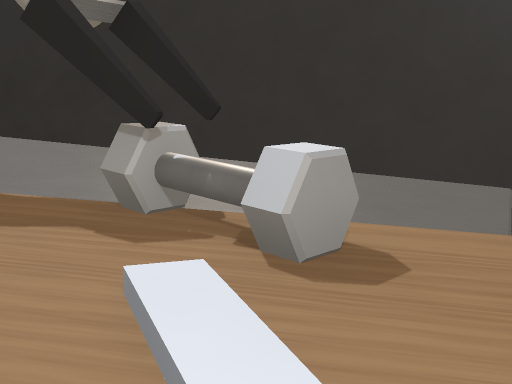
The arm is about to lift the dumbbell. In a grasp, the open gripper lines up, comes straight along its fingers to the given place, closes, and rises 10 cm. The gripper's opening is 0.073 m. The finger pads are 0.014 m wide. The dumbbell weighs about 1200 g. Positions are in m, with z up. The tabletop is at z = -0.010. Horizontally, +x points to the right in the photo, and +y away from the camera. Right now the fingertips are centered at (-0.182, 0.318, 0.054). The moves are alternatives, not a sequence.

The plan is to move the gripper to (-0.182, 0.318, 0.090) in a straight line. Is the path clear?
Yes.

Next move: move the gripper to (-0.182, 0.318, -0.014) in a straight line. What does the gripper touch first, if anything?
The dumbbell

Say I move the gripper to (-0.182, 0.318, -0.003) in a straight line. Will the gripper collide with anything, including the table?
Yes.
